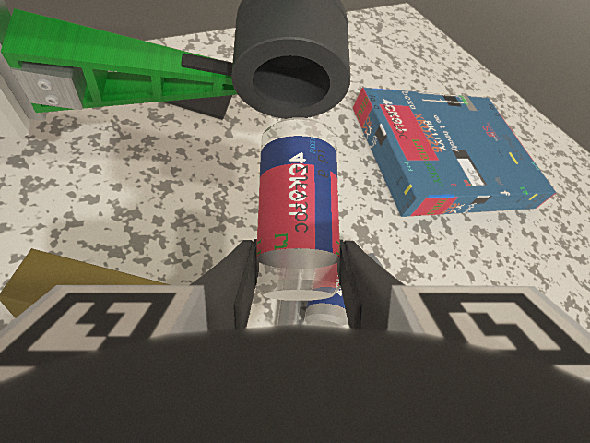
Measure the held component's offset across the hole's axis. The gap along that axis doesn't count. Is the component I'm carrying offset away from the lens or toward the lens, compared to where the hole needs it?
It's offset toward the lens.

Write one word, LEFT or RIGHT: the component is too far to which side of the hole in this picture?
RIGHT

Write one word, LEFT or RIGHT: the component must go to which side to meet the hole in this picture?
LEFT

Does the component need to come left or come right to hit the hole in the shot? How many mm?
Left, 2 mm
